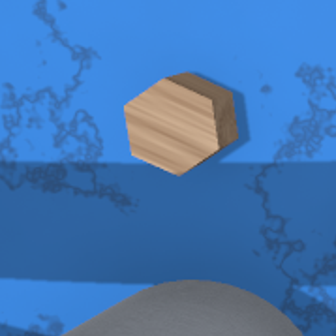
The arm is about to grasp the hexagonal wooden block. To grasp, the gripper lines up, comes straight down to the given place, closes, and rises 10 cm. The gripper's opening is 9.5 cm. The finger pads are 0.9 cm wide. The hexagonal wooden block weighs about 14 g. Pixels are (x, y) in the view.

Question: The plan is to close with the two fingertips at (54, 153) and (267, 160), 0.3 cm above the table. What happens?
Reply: It slips out as the fingers close.
